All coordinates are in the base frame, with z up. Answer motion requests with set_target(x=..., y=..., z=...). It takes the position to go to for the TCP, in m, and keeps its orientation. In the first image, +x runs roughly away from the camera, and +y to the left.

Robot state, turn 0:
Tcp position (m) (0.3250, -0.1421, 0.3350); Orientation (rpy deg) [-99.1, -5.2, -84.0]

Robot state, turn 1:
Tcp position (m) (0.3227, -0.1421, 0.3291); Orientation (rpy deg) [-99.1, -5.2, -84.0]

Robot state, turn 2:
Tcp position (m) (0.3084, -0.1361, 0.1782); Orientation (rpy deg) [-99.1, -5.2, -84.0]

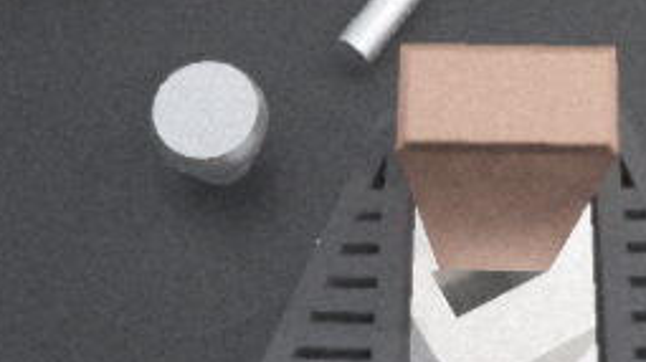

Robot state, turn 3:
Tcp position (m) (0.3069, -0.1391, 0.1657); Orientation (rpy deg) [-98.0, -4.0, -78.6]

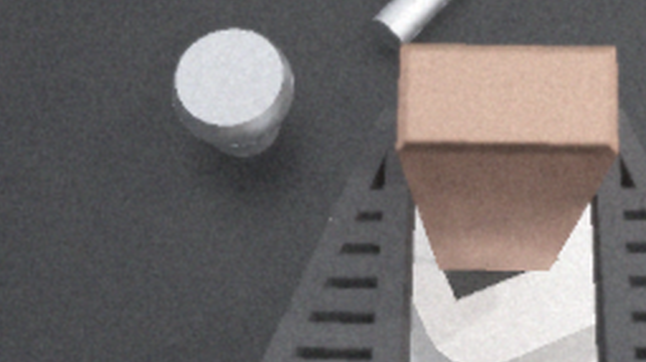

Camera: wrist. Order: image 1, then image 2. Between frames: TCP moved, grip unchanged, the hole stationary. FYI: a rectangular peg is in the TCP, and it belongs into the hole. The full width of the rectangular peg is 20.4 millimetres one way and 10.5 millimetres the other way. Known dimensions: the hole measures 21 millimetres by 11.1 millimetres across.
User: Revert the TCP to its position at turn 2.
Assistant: set_target(x=0.3084, y=-0.1361, z=0.1782)
